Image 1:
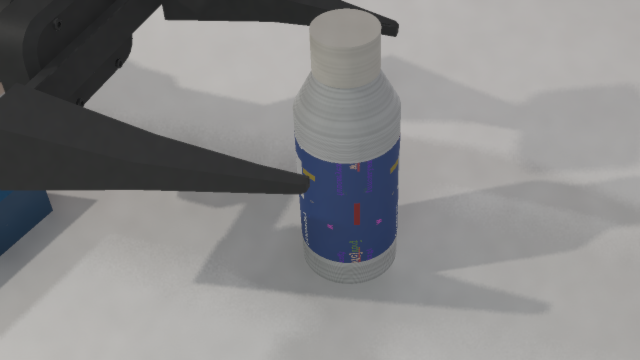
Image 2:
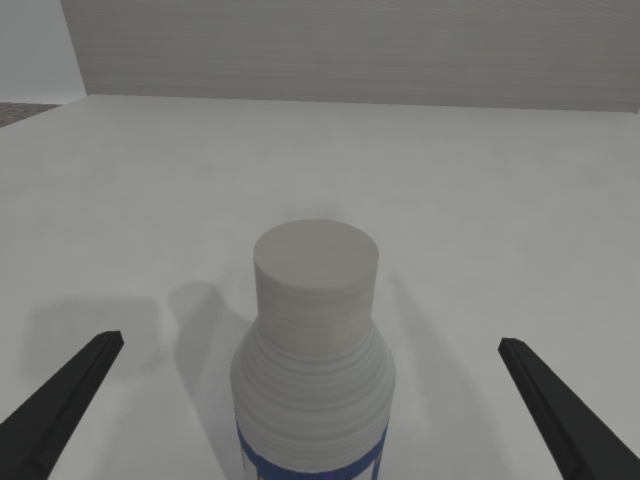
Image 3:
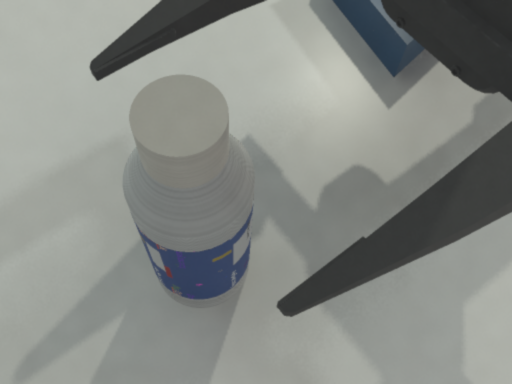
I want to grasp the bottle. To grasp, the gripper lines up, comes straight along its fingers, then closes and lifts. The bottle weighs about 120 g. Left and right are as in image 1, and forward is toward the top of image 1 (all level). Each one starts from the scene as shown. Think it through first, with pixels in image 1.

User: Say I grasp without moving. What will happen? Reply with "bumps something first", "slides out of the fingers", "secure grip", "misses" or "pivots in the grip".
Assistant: Open fingertips: (310, 181) and (396, 32)
Their height above the table: 9.2 cm
Way in: clear.
The fingers overlap it by 2.6 cm from their tips.
Width at the pads: 4.2 cm
Once gripped, the pads press on it about 25° from head-on.
Weight: about 120 g
Center of mass: (348, 165)
The pads can hold that.
Answer: secure grip

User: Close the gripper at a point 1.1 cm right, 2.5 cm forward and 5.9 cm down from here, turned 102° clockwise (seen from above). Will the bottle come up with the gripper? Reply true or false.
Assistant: Open fingertips: (289, 130) and (479, 205)
Their height above the table: 3.3 cm
Way in: clear.
Between the pads: nothing. They close 0.6 cm short of it.
Answer: false

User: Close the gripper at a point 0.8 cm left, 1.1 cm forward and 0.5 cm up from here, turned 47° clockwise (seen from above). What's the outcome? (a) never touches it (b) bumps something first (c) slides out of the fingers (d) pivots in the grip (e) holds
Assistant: Open fingertips: (216, 106) and (449, 43)
Their height above the table: 9.7 cm
Way in: clear.
The fingers overlap it by 0.8 cm from their tips.
They meet a corner or a slope.
That's too steep for friction to hold.
Answer: c

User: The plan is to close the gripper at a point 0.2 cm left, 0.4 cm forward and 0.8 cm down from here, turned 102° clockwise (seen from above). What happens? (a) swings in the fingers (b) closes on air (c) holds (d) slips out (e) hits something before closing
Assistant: Open fingertips: (251, 71) and (465, 149)
Their height above the table: 8.4 cm
Way in: clear.
The fingers overlap it by 1.9 cm from their tips.
Width at the pads: 4.4 cm
Once gripped, the pads press on it about 10° from head-on.
Weight: about 120 g
Center of mass: (348, 165)
The pads can hold that.
Answer: c
